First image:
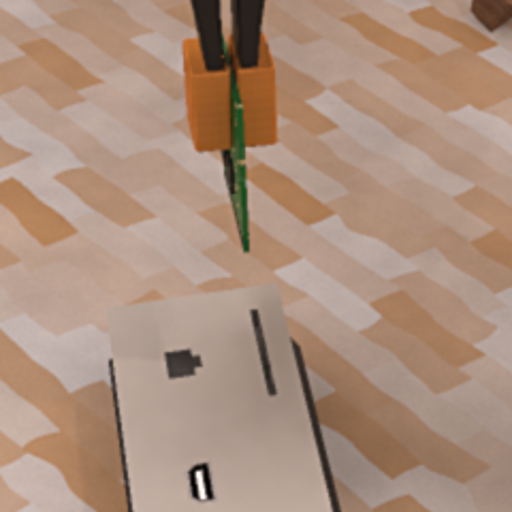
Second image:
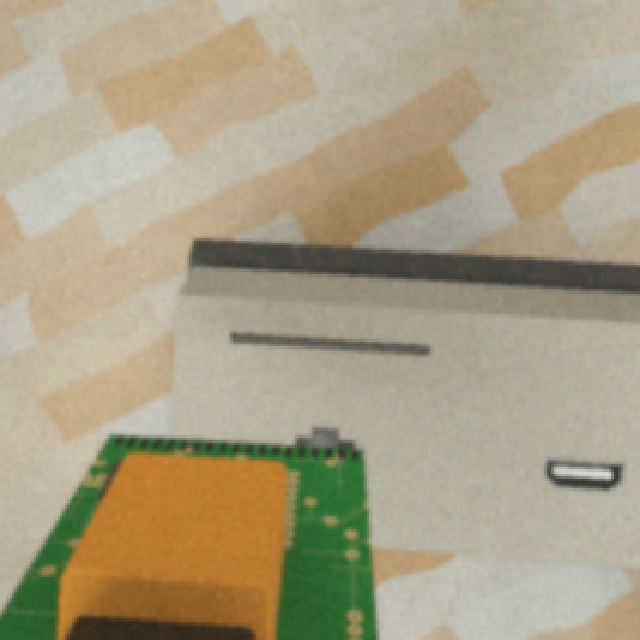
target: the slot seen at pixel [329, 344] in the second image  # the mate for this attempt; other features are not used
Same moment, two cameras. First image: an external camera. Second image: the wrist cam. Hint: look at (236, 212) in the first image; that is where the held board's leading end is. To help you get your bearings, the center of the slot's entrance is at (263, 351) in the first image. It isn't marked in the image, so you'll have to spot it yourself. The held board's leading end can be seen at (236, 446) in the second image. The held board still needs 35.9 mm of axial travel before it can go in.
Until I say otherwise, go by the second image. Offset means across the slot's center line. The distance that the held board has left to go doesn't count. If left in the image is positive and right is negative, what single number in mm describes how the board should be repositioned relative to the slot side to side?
-13.8 mm
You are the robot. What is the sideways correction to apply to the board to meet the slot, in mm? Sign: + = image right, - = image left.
+13.8 mm
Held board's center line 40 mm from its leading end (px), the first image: (229, 81)
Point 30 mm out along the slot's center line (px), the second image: (328, 419)
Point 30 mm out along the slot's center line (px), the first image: (253, 259)
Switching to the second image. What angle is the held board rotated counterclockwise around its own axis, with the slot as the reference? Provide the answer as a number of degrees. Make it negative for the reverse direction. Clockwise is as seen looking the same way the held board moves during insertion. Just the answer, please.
1
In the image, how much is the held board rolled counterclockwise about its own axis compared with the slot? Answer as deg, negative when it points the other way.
1
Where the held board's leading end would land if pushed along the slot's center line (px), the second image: (259, 350)
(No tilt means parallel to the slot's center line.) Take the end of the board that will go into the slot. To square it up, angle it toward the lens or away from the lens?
Toward the lens
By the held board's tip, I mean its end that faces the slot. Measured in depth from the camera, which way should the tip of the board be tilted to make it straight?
Toward the camera
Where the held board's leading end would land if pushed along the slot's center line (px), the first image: (248, 322)
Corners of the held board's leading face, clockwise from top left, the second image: (111, 433), (363, 448), (363, 458), (110, 444)
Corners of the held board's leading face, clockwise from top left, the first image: (224, 174), (229, 174), (250, 252), (243, 253)
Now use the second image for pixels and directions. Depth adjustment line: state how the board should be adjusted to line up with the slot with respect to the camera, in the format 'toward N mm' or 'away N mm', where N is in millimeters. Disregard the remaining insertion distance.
toward 3.3 mm
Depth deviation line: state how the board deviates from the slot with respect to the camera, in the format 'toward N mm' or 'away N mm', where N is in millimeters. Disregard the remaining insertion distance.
away 3.3 mm
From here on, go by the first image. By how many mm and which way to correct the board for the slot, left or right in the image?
3.0 mm right
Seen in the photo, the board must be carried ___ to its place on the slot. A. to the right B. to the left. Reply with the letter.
A
